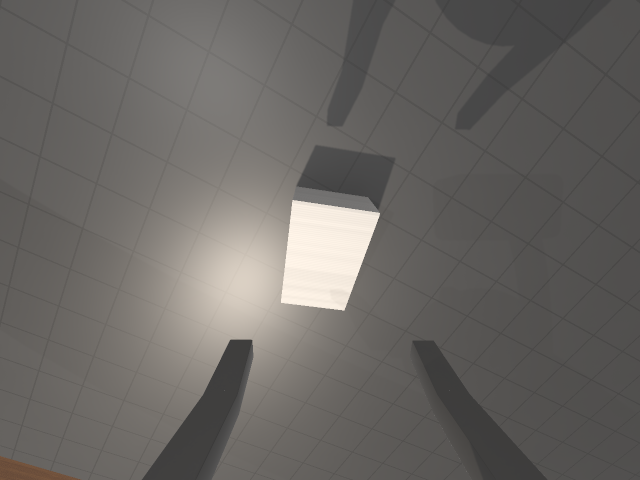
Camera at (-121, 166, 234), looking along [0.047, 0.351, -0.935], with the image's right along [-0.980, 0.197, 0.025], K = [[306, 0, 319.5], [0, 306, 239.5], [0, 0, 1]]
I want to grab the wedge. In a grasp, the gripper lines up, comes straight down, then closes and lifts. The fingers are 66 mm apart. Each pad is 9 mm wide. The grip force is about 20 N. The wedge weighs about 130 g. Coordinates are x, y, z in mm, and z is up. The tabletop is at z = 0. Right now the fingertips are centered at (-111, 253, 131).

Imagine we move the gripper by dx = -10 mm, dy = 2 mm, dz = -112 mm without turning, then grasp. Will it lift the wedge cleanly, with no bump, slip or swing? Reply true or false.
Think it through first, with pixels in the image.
Open fingertips: (292, 246) and (379, 247)
Their height above the table: 18 mm
Way in: a finger hits the wedge at (291, 246).
Answer: false

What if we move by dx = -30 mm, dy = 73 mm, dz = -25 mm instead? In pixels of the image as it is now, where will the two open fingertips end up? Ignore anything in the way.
(346, 410) and (460, 410)

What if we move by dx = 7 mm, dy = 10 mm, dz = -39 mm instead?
(257, 316) and (378, 317)

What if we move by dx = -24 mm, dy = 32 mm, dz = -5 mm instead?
(324, 385) and (465, 385)

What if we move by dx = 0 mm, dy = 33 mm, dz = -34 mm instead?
(280, 352) and (397, 353)

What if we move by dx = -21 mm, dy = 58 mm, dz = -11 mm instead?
(328, 416) and (455, 416)

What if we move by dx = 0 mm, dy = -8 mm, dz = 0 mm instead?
(247, 332) and (409, 332)
